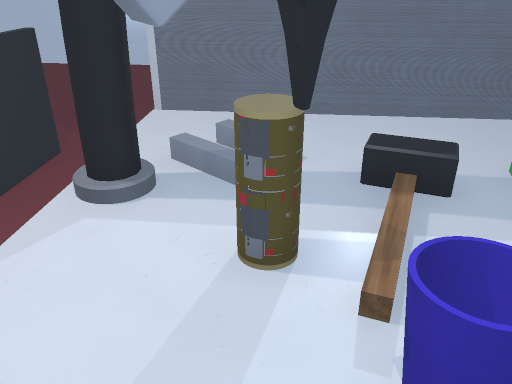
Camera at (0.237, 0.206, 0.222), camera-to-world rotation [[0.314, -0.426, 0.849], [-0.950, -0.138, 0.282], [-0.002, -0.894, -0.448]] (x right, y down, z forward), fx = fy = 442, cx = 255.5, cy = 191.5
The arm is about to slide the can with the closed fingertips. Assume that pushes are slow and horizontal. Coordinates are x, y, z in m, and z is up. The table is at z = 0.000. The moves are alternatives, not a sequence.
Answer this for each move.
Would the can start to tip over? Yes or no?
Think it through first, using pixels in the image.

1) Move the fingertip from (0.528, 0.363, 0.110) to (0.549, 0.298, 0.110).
Center of mass: (268, 183)
Path: (181, 133) to (269, 132)
The push is 0.110 m up, and the edge of the base is 0.026 m past the center of mass.
Tipping takes table friction over about 0.2, and most tables have more.
Answer: Yes

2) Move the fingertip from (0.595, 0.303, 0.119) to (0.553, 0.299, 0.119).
Center of mass: (268, 183)
Path: (279, 105) to (270, 120)
The push is 0.119 m up, and the edge of the base is 0.026 m past the center of mass.
Tipping takes table friction over about 0.2, and most tables have more.
Answer: Yes
